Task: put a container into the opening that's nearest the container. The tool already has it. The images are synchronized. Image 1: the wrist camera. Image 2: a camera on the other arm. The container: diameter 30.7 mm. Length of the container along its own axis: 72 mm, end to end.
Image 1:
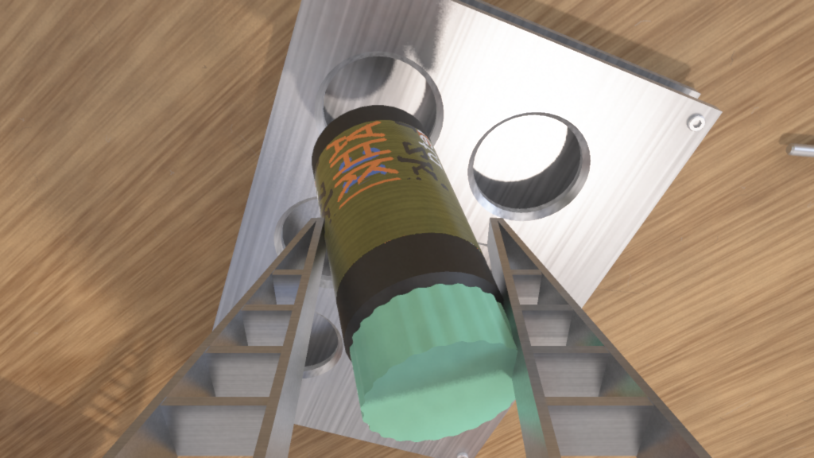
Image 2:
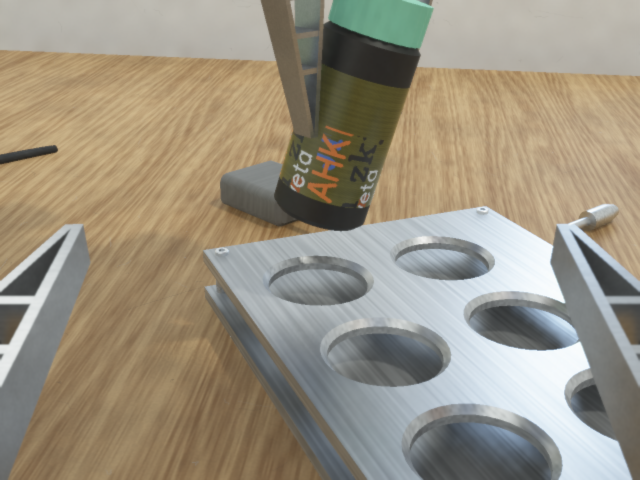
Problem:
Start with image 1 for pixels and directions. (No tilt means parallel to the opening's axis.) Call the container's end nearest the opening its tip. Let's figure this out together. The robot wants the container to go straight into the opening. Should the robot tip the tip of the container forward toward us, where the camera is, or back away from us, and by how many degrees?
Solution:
Back away from us, 7 degrees.

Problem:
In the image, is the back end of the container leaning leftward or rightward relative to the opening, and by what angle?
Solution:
Rightward, 14°

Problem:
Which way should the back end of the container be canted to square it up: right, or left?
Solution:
It should be canted left.

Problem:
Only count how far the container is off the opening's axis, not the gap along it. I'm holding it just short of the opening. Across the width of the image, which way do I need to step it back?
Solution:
To the right.

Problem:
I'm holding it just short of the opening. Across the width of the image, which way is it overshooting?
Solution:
To the left.
